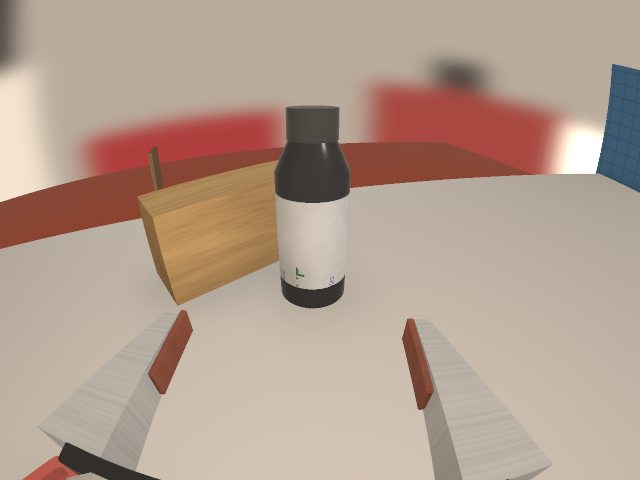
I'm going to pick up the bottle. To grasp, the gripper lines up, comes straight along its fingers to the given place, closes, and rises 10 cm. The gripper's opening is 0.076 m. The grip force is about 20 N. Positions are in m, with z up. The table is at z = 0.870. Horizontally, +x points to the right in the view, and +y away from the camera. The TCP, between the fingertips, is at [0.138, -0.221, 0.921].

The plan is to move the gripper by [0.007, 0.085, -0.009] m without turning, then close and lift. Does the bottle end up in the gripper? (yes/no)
yes

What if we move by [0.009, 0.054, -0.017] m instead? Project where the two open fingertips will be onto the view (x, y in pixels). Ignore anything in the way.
[247, 274] and [392, 277]

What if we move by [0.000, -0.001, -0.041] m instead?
[214, 386] and [386, 394]

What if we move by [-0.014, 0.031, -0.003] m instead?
[186, 277] and [355, 283]

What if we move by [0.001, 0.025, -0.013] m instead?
[217, 303] and [388, 309]

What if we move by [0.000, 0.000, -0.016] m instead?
[200, 348] and [396, 357]

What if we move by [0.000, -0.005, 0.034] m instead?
[159, 247] and [429, 253]

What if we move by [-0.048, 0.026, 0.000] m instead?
[121, 274] and [274, 283]
